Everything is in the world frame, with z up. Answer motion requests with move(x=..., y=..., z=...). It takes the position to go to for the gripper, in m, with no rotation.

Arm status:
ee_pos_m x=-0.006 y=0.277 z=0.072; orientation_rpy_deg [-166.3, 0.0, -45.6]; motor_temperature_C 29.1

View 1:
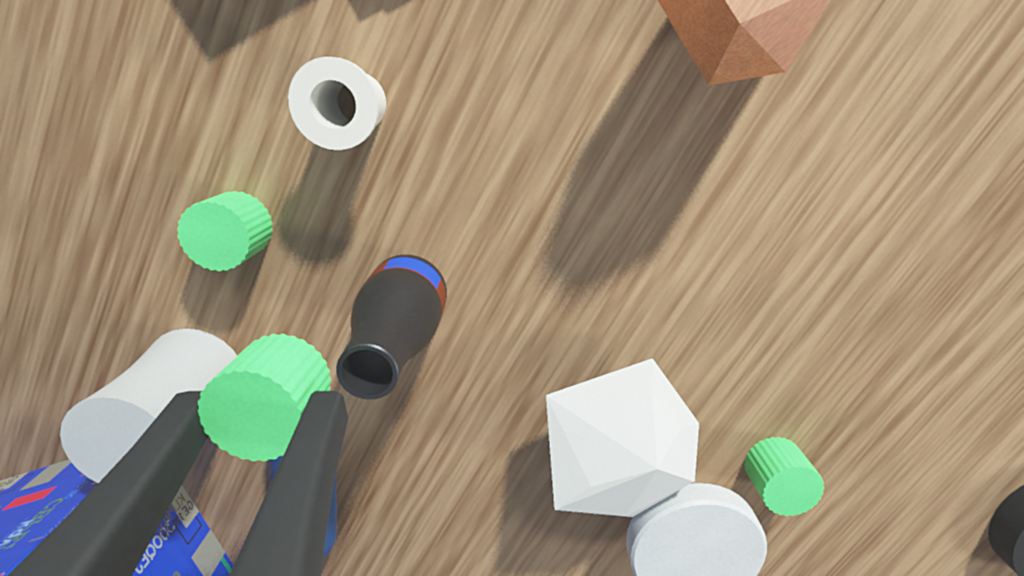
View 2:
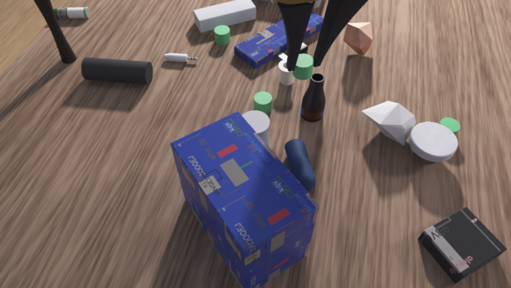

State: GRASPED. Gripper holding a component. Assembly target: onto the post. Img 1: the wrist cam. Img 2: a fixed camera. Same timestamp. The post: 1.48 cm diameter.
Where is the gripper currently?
x=-0.006 y=0.277 z=0.072
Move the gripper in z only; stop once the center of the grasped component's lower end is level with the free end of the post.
move(x=-0.006, y=0.277, z=0.065)
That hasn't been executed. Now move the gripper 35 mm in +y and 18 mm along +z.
move(x=-0.006, y=0.312, z=0.090)
